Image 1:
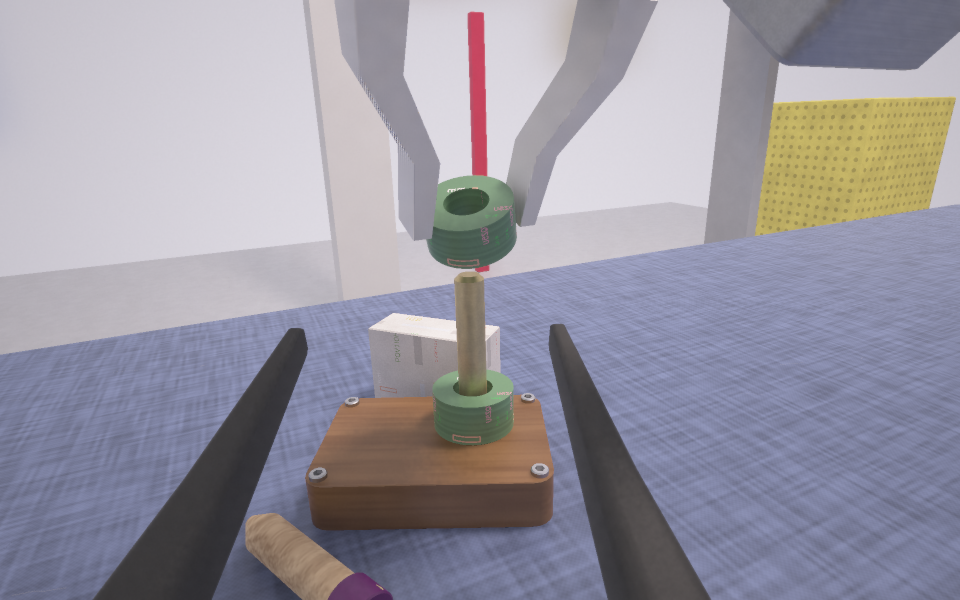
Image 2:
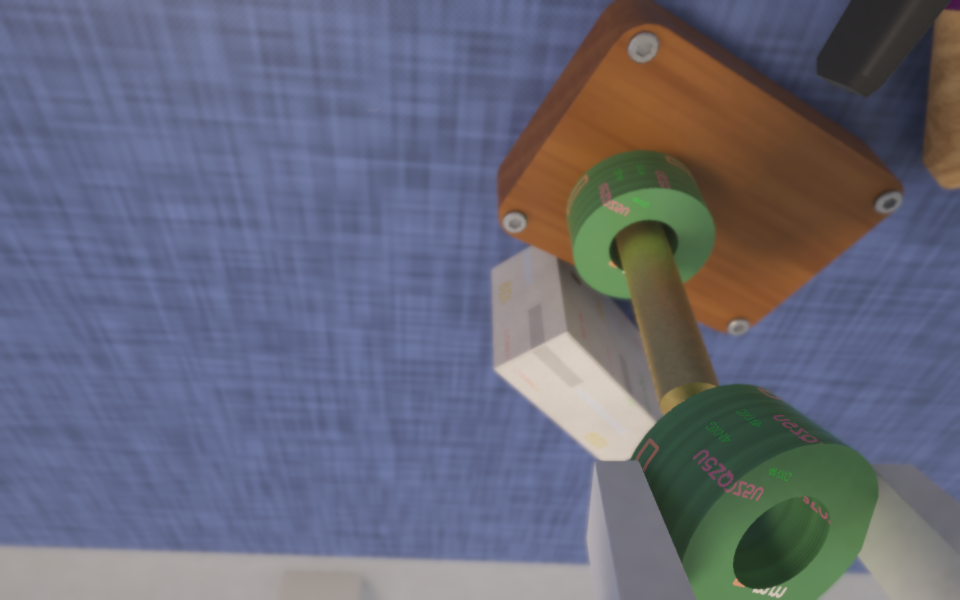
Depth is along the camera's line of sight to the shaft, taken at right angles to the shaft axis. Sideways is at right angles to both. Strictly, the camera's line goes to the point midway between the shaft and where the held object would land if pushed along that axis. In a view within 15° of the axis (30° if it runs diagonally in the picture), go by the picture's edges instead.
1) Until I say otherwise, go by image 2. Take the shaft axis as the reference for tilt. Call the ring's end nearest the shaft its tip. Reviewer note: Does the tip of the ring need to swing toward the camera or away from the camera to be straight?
The tip needs to swing 13° toward the camera.

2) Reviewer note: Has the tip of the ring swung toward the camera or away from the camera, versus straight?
The tip has swung 13° away from the camera.

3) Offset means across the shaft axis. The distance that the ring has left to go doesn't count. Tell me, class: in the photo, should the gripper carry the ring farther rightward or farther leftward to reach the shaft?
It should carry it farther rightward.

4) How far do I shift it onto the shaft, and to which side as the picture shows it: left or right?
0.6 mm to the right

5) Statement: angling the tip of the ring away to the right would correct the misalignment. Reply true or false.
true

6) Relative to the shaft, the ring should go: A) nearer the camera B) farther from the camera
B

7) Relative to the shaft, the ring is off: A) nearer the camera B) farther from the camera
A
